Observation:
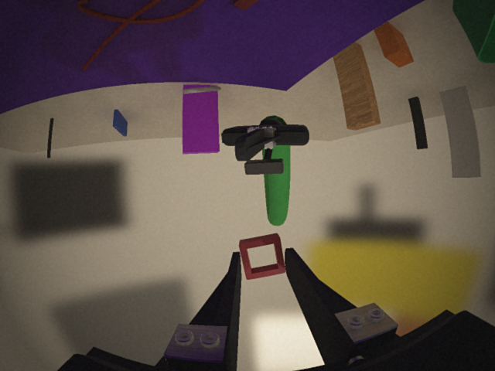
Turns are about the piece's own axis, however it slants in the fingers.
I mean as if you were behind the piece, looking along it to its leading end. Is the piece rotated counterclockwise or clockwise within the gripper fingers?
counterclockwise
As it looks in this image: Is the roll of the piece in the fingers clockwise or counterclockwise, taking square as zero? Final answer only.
counterclockwise
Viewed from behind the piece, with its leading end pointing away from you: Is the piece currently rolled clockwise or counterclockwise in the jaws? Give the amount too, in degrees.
counterclockwise, 8°
